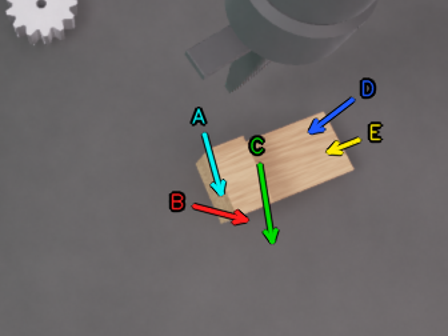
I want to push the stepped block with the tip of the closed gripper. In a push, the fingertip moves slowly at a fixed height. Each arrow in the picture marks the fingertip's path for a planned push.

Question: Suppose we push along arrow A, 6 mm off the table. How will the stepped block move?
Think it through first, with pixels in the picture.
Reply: The push goes from (204, 134) to (221, 193).
In the picture, it goes mostly down.
The center of mass is at (260, 170). Projected to the push's height, it's at (256, 173).
The push's line passes left of the center of mass.
Pushing down, left of the center of mass, turns it counterclockwise.
Answer: It slides, and turns counterclockwise by about 30° (seen from above).
